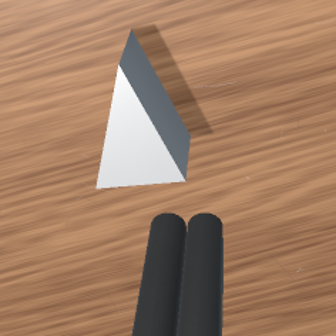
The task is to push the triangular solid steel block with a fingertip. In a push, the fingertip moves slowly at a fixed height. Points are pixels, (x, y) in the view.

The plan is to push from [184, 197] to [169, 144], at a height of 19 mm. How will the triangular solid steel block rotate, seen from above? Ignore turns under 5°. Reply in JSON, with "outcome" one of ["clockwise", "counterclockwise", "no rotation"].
{"outcome": "counterclockwise"}
